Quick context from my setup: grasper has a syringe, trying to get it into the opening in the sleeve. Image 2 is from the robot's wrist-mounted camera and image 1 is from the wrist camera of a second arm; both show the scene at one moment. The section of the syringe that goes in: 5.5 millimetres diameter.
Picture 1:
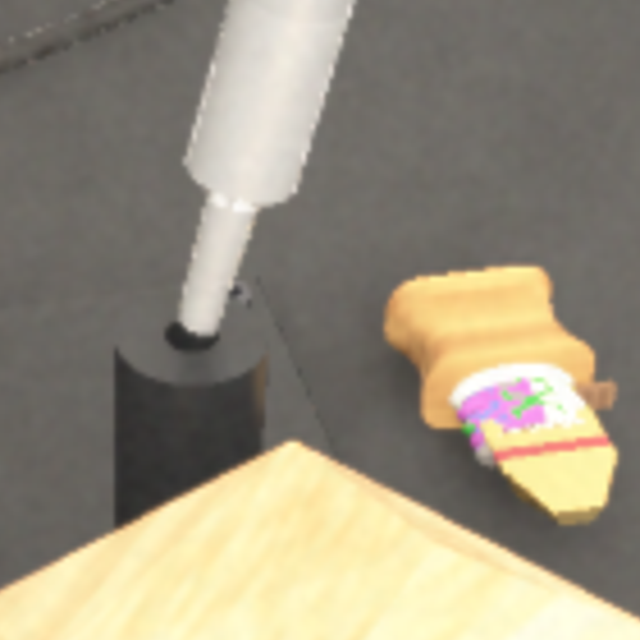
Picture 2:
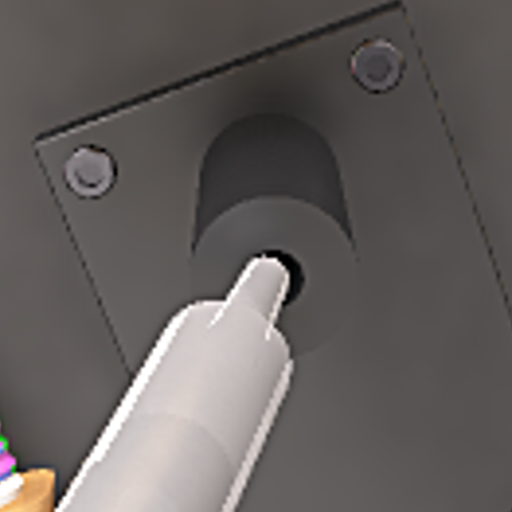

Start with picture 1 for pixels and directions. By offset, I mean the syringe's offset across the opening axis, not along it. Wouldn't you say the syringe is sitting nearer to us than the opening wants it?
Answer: Yes
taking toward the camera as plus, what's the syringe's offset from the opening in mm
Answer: +1 mm
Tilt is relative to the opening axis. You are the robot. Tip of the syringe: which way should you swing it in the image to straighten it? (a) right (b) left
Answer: a
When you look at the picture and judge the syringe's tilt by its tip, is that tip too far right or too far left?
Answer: The tip is too far left.
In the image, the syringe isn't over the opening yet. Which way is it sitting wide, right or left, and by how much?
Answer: Right, 1 mm
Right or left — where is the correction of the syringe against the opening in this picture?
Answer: Left
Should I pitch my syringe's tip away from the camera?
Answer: Yes.
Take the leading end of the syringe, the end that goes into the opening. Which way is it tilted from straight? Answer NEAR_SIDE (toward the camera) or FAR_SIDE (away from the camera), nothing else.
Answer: NEAR_SIDE
